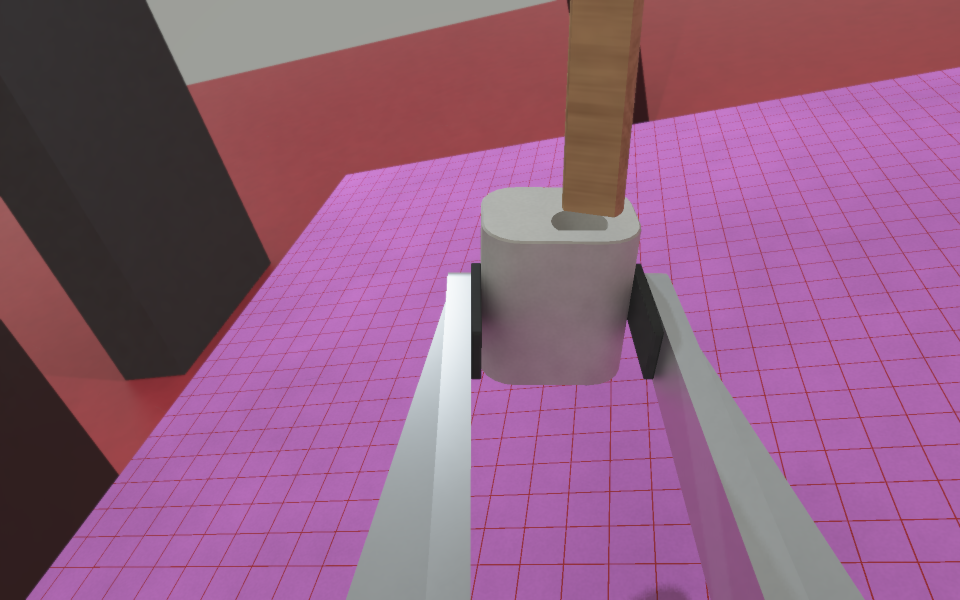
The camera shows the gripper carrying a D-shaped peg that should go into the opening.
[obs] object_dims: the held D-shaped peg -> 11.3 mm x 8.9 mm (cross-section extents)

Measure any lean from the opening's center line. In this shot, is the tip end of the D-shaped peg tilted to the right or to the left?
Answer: It's tilted to the right.

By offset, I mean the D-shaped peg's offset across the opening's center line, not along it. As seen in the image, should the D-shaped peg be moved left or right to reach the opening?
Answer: Left

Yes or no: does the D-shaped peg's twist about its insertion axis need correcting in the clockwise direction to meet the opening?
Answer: No

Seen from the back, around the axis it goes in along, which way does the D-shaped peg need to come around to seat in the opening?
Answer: Counterclockwise

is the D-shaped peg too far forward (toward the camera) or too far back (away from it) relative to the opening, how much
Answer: too far forward, 11.1 mm
